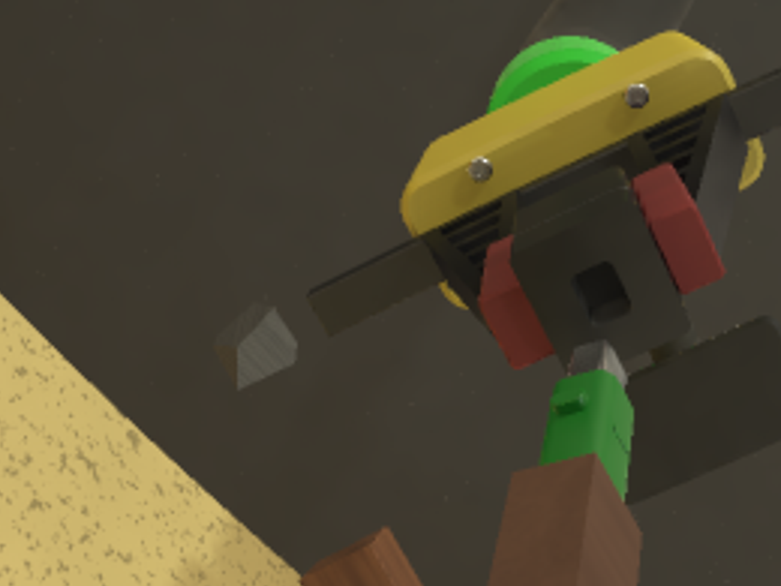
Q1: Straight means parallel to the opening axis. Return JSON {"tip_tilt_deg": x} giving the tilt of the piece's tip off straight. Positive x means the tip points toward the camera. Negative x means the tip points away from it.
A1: {"tip_tilt_deg": 15}
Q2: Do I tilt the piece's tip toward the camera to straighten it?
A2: No.
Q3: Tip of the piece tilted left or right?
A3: Right
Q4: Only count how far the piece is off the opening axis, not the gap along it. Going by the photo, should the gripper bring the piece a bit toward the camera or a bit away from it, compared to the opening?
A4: A bit toward the camera, 6.9 mm.
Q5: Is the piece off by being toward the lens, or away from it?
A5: Away from the lens, 6.9 mm.
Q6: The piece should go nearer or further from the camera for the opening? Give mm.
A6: Nearer, 6.9 mm.
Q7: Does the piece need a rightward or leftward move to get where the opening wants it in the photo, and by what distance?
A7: Rightward, 1.7 mm
